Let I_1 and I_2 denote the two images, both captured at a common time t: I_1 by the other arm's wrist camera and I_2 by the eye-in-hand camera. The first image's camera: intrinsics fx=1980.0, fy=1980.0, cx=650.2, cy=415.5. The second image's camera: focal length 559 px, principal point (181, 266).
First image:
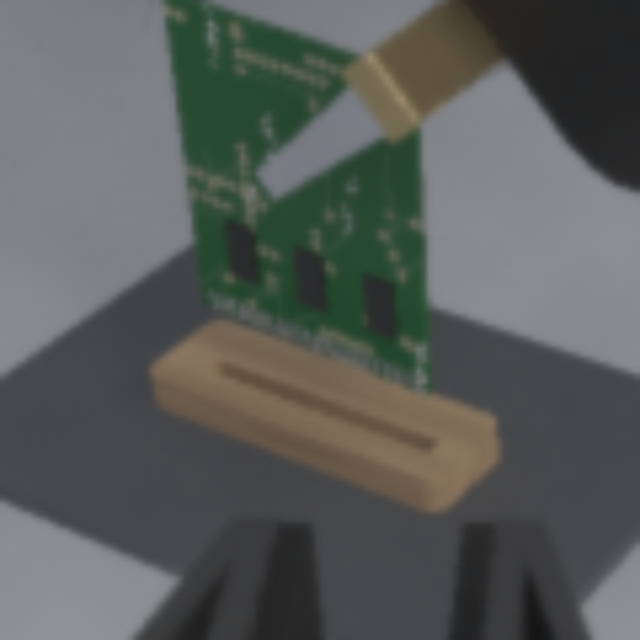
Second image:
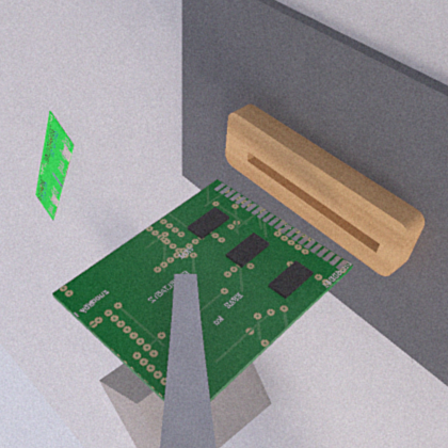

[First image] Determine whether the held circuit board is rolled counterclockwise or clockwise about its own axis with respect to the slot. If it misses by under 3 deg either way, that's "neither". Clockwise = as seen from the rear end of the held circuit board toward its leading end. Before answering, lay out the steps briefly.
Across its leading end, its midline runs from (207, 303) to (427, 394)
Matched to the slot, that would run from (209, 302) to (425, 395)
So it's rolled about 1° counterclockwise
So: neither
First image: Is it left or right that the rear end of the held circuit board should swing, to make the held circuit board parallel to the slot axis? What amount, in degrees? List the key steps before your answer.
Leading end at (314, 347)
50 mm back along its center line: (291, 87)
If it were straight, that would be at (270, 81)
The difference has a component of 19.5 px right
At about 6.62 px/mm, that's 19.5 / 6.62 = 2.9 mm
Its rear end leans asin(2.9 / 50) = 3° that way, so its leading end points left
So: left, 3 deg
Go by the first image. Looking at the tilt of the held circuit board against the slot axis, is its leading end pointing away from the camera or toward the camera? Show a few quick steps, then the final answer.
If it were straight, the held circuit board would be seen about 56° from end-on
It's seen about 53° from end-on
Its rear end leans 56 - 53 = 3° toward the camera, so its leading end points away from the camera
So: away
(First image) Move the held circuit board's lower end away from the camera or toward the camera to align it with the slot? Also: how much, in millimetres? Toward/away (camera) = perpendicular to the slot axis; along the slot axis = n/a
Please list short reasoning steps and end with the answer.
The first image: leading end at (314, 347), slot at (319, 404)
The second image: leading end at (280, 220), slot at (307, 198)
Let g be the gap along the axis, d the offset away from the first image's camera, and s the offset to the right in the first image
s ≈ 0.7 mm
In the first image it looks 9.6 mm out along the axis: 0.81 g + 0.59 d = 9.6
In the second image it looks 0.8 mm across the axis (down is positive): -0.97 d + 0.25 s = 0.8
Solving: g = 12.3 mm, d = -0.6 mm
So: away, 0.6 mm
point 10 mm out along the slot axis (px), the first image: (311, 357)
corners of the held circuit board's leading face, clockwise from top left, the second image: (218, 179), (352, 263), (350, 267), (218, 183)
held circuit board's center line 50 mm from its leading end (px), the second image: (145, 328)
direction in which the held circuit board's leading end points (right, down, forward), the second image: [0.71, -0.54, 0.45]
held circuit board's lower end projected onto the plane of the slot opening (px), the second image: (310, 200)
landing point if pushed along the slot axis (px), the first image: (324, 405)
